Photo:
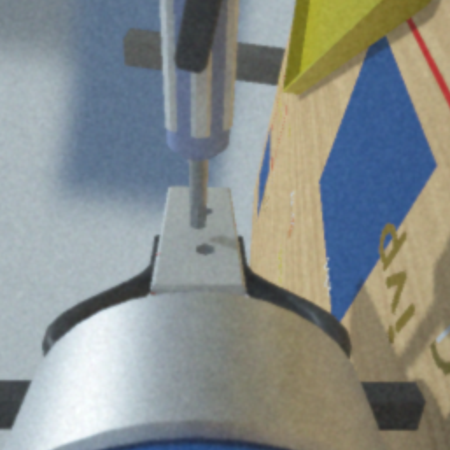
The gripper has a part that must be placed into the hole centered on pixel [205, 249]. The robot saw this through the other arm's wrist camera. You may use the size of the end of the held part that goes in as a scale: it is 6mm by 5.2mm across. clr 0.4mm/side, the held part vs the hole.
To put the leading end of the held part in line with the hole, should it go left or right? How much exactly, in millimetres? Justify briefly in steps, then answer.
Tip at (198, 224), hole at (205, 249)
Gap along the axis ≈ 3.3 mm
Pushed straight in, it lands at (198, 233)
Its miss has a component of 7.3 px left
Scale that way ≈ 3.05 px/mm
Offset = 7.3 / 3.05 = 2.4 mm
Answer: right, 2.4 mm
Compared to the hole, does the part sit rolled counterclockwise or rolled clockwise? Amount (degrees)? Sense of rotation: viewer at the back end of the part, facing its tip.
Hard to tell from this view: somewhere between 24° clockwise and 15° counterclockwise. I'd look again from closer, or from another side.
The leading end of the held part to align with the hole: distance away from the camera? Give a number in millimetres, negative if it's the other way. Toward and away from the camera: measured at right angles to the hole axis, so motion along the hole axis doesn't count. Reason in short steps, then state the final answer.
Tip at (198, 224), hole at (205, 249)
Gap along the axis ≈ 3.3 mm
Pushed straight in, it lands at (198, 233)
Its miss has a component of 16.0 px away from the camera
Scale that way ≈ 1.62 px/mm
Offset = 16.0 / 1.62 = 9.9 mm
Answer: -9.9
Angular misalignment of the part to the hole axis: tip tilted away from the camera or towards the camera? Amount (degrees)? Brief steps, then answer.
If it were straight, the part would be seen about 61° from end-on
It's seen about 47° from end-on
Its back end leans 61 - 47 = 14° towards the camera, so its tip points away from the camera
Answer: away, 14°
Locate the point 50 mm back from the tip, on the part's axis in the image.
(198, 87)
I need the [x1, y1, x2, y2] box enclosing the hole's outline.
[195, 243, 214, 255]
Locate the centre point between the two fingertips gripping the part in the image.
(195, 62)
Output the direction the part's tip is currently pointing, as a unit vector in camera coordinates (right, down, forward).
[-0.01, 0.84, 0.54]
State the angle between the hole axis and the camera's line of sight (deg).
58°
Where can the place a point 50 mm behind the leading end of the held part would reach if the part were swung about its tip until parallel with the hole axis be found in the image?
(199, 75)
